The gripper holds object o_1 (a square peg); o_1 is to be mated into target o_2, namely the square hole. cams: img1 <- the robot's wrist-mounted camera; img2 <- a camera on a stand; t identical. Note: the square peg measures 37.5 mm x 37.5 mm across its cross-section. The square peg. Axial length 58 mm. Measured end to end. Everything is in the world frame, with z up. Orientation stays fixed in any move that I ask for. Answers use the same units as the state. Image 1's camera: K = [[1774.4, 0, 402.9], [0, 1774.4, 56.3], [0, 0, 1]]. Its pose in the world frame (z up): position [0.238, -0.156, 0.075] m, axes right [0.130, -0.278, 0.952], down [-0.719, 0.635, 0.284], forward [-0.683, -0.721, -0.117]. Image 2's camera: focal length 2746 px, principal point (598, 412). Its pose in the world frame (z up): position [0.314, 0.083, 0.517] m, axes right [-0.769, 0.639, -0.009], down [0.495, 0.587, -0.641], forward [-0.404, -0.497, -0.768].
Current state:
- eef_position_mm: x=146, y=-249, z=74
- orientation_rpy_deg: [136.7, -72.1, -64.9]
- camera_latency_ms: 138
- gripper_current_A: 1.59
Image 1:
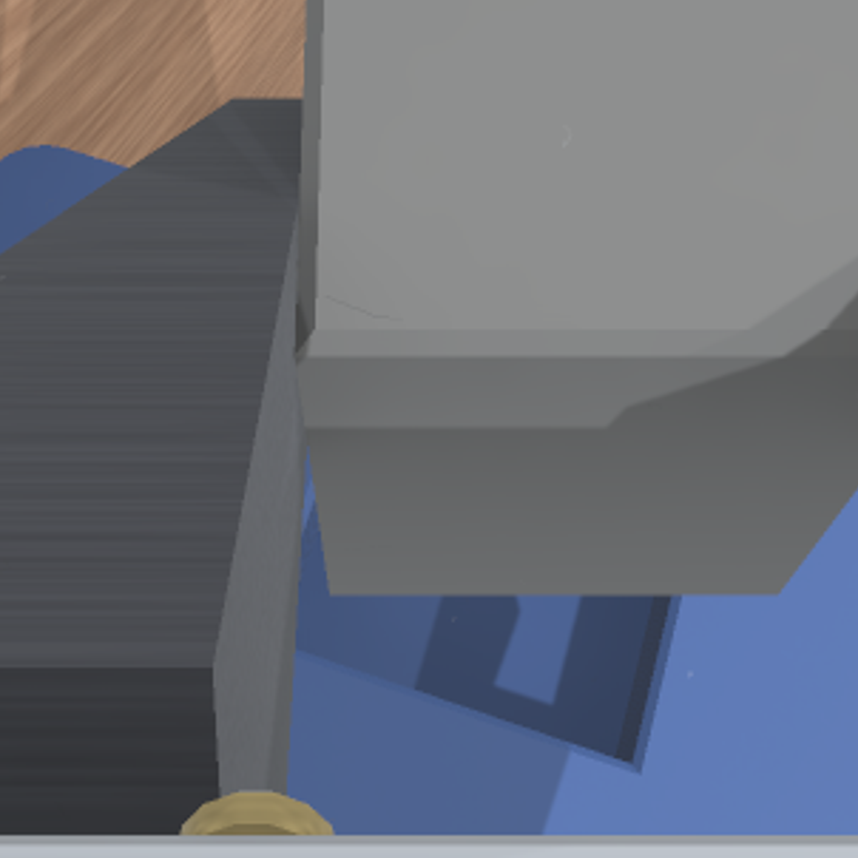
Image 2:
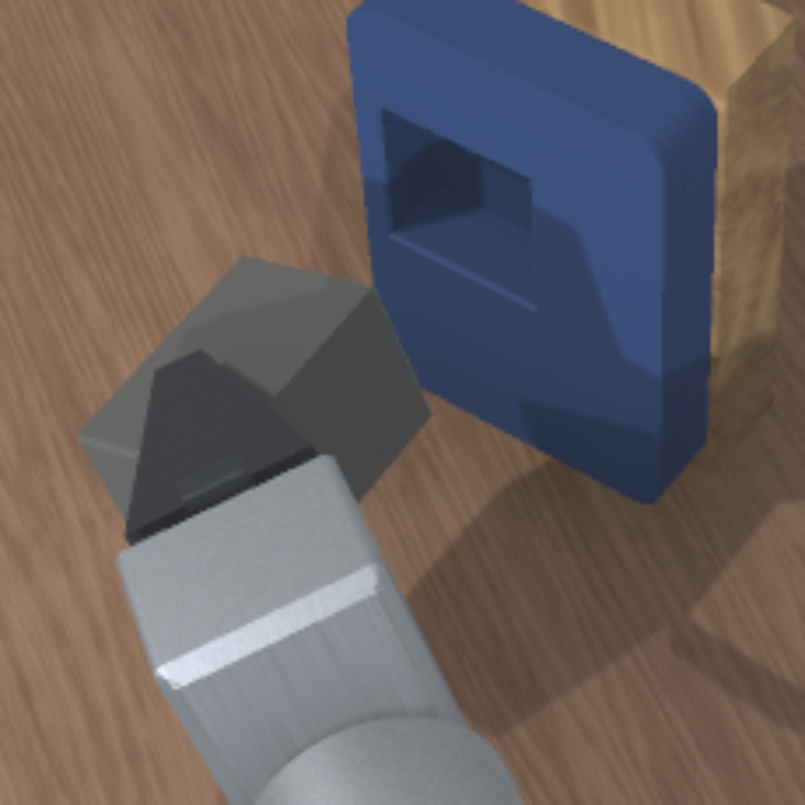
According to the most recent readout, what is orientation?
[136.7, -72.1, -64.9]

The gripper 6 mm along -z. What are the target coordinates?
x=146, y=-249, z=68
